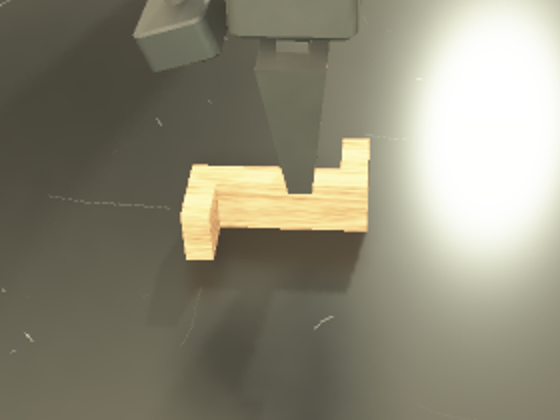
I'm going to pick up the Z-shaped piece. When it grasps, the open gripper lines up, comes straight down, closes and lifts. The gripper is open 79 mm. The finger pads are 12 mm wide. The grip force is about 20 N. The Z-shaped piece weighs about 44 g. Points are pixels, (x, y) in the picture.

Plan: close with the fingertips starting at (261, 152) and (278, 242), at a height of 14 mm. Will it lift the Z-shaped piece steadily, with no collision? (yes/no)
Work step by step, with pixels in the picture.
Way in: clear.
The fingers overlap it by 18 mm from their tips.
Width at the pads: 17 mm
Once gripped, the pads press on it head-on.
Weight: about 44 g
Center of mass: (279, 198), 5 mm horizontally from the middle of where it's gripped
The pads can hold that.
Answer: yes
